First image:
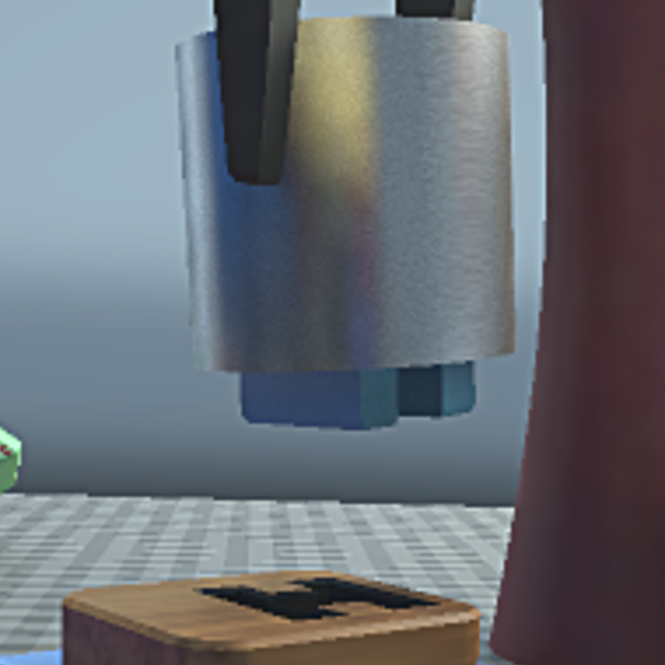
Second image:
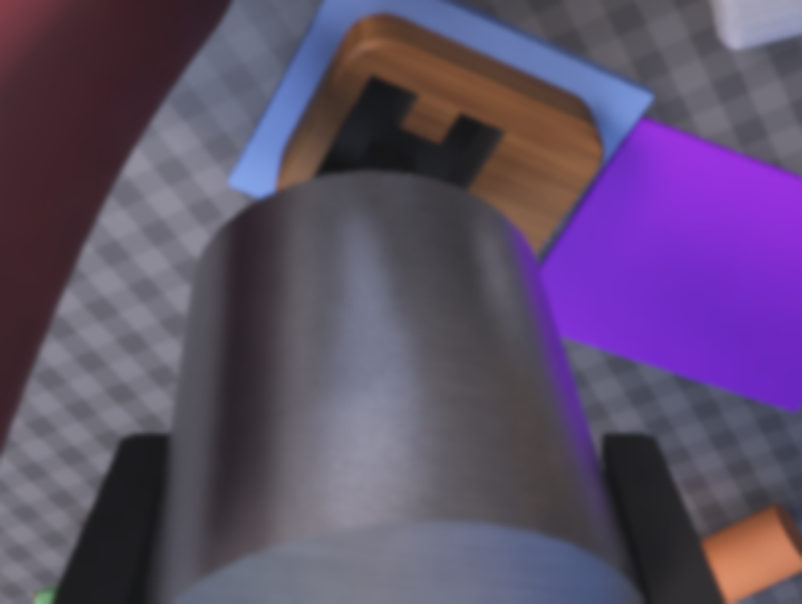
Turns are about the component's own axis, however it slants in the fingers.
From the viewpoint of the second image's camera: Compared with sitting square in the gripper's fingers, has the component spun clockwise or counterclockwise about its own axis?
Clockwise

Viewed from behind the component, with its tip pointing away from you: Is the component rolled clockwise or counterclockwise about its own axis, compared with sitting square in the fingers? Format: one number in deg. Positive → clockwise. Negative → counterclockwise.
19

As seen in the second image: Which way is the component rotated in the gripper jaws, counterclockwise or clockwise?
Clockwise

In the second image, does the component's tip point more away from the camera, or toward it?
Away

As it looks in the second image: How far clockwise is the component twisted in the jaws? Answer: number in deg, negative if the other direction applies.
19
